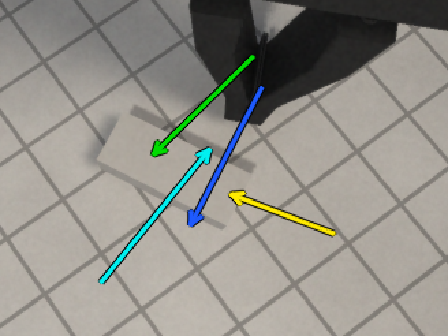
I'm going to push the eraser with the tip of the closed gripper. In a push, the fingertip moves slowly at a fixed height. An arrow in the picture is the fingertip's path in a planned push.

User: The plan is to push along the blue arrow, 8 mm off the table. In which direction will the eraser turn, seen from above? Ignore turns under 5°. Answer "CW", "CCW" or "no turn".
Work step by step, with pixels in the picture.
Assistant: The push goes from [261, 88] to [191, 224].
In the picture, it goes mostly down.
The center of mass is at [173, 171].
The push's line passes right of the center of mass.
Pushing down, right of the center of mass, turns it clockwise.
Answer: CW
